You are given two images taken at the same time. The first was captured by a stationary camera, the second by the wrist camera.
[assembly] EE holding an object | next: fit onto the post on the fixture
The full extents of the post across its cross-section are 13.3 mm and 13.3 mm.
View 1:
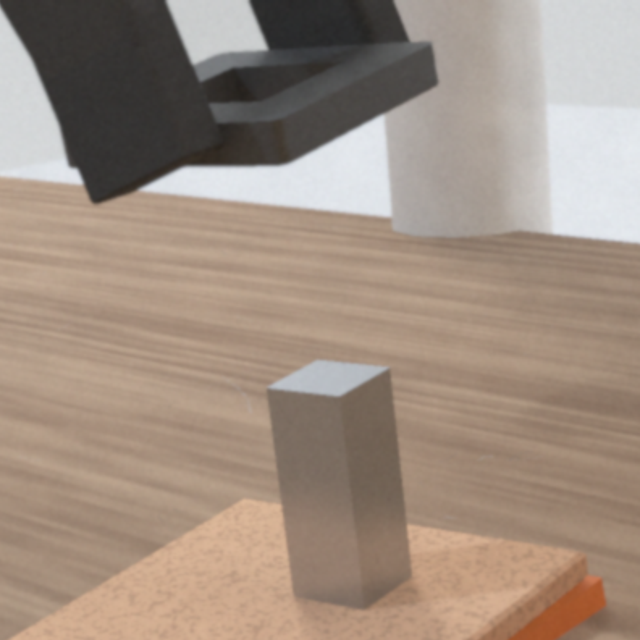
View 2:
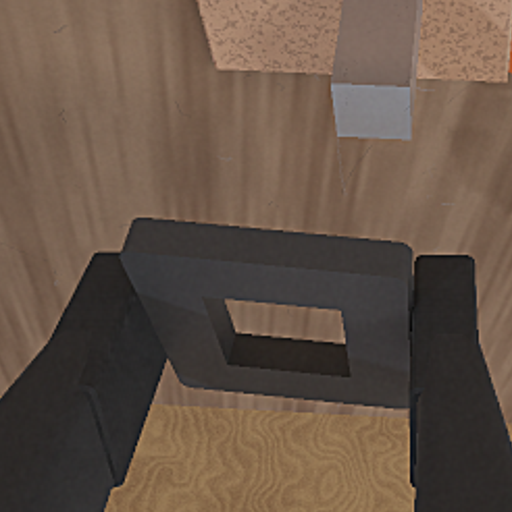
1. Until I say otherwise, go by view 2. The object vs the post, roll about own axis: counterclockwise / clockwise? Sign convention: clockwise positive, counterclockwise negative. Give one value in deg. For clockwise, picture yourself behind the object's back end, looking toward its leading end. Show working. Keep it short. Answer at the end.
Across its leading end, its midline runs from (163, 293) to (415, 318)
Matched to the post, that would run from (163, 293) to (415, 318)
So it's rolled about 0°
Answer: 0
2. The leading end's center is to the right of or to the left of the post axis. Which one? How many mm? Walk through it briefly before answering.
Leading end at (288, 305), post at (372, 112)
Gap along the axis ≈ 40.0 mm
Pushed straight on, it lands at (319, 107)
Its miss has a component of 53.4 px left
Scale that way ≈ 5.83 px/mm
Offset = 53.4 / 5.83 = 9.2 mm
Answer: 9.2 mm left
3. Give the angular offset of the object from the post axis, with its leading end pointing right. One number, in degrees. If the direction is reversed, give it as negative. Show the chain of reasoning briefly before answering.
Leading end at (288, 305)
10 mm back along its center line: (275, 362)
If it were straight, that would be at (279, 364)
The difference has a component of 4.5 px left
At about 6.93 px/mm, that's 4.5 / 6.93 = 0.6 mm
Its back end leans asin(0.6 / 10) = 3° that way, so its leading end points right
Answer: 3
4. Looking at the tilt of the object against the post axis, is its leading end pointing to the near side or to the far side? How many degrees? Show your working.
Leading end at (288, 305)
10 mm back along its center line: (275, 362)
If it were straight, that would be at (279, 364)
The difference has a component of 0.8 px to the near side
At about 3.01 px/mm, that's 0.8 / 3.01 = 0.3 mm
Its back end leans asin(0.3 / 10) = 2° that way, so its leading end points to the far side
Answer: 2 deg to the far side
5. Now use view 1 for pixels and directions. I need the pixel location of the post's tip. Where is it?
(328, 377)
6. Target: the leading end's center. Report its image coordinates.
(254, 126)
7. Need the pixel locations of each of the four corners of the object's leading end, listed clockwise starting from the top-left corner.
(62, 169), (228, 91), (444, 83), (285, 167)
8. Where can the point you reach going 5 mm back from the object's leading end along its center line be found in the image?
(247, 91)
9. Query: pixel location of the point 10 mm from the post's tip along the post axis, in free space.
(320, 313)
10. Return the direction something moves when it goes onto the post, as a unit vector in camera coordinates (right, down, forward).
[0.13, 0.93, 0.35]
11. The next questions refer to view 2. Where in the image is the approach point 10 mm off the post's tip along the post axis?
(367, 157)
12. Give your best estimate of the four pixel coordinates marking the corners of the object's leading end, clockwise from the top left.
(128, 214), (413, 241), (416, 378), (191, 355)
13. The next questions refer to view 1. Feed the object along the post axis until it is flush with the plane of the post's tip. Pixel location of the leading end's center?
(288, 397)
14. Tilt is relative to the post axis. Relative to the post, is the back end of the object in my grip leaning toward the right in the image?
No
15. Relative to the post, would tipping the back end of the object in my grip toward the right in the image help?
Yes
